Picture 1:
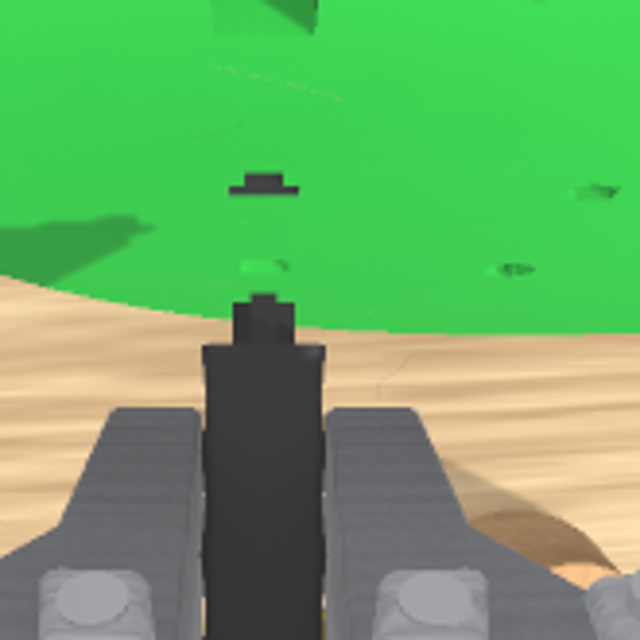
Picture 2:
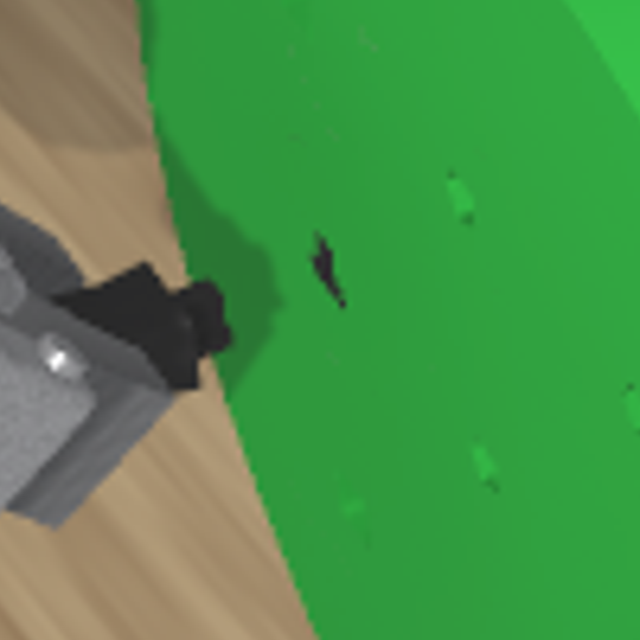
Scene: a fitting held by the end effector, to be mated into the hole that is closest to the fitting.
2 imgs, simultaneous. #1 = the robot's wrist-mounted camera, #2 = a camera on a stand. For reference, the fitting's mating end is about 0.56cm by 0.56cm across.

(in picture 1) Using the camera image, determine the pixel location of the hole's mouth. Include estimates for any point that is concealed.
(263, 183)
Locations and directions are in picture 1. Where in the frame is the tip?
(263, 299)
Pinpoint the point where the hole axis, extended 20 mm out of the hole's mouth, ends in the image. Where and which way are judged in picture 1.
(263, 401)
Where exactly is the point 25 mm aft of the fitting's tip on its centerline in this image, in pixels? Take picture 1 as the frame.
(263, 582)
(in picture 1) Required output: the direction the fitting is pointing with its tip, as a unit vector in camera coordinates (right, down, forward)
[0.00, -1.00, 0.08]
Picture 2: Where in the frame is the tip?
(219, 306)
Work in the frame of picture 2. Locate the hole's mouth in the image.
(326, 265)
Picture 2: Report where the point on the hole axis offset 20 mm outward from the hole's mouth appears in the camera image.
(128, 341)
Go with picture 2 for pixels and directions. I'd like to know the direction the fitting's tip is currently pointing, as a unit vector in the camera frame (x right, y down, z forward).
[0.81, -0.36, 0.46]
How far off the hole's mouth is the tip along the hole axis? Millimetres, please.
10.9 mm
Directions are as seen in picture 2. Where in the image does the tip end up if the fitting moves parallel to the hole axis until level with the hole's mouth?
(326, 264)
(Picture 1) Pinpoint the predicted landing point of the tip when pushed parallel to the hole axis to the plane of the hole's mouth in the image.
(263, 183)
